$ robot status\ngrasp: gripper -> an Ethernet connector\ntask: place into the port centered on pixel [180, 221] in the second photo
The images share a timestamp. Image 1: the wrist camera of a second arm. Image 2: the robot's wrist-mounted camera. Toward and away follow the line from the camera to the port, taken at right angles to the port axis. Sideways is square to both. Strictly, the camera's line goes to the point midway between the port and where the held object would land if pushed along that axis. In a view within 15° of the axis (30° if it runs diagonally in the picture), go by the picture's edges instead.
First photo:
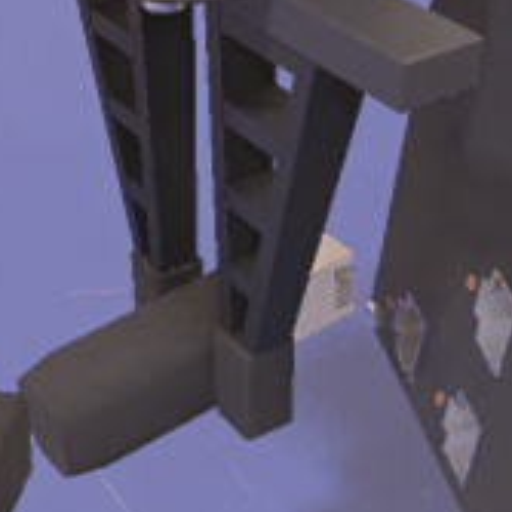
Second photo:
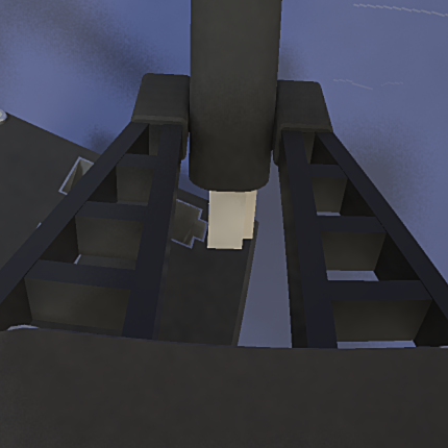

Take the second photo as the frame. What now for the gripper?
Swing the Ethernet connector's rear end 22 deg right and 3 deg toward the camera, pivoting on its tip. Twist it 7 deg clockwise, as seen from its rear end. Shift the Ethernet connector 9.1 mm left and 7.5 mm away from the camera. Then guide it straight in.
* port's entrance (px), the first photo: (409, 336)
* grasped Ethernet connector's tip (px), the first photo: (342, 271)
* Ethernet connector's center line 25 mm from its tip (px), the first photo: (215, 338)
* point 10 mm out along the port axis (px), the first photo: (352, 344)
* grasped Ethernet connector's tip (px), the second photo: (224, 231)
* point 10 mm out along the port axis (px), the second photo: (196, 191)
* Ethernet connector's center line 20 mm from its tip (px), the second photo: (229, 144)
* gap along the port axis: 10.5 mm
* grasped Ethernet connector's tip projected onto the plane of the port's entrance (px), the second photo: (205, 262)
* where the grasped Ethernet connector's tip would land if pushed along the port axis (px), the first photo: (403, 264)
